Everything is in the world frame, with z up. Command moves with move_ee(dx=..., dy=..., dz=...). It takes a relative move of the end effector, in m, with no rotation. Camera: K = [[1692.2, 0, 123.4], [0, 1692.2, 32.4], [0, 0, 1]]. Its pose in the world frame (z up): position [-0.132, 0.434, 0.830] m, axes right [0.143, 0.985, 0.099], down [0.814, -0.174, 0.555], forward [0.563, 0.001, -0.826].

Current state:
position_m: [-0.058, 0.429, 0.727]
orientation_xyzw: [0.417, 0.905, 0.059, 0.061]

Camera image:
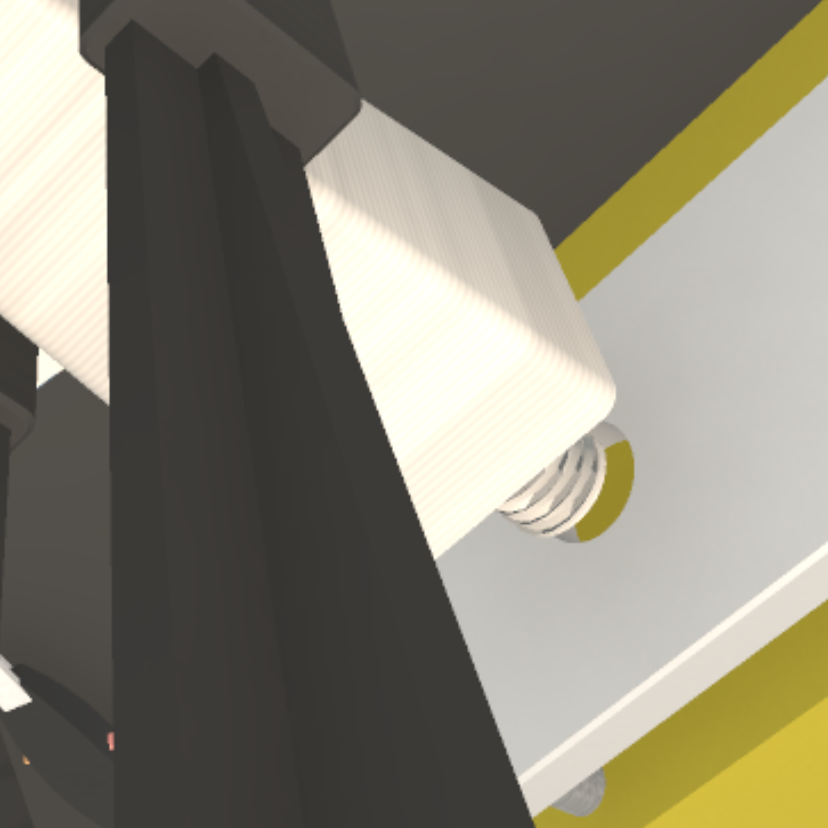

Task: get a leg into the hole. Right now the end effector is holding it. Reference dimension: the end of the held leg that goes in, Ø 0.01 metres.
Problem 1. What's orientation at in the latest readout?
[0.417, 0.905, 0.059, 0.061]

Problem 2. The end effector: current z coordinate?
0.727 m

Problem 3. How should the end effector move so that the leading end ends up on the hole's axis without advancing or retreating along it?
move_ee(dx=0.000, dy=0.000, dz=-0.002)
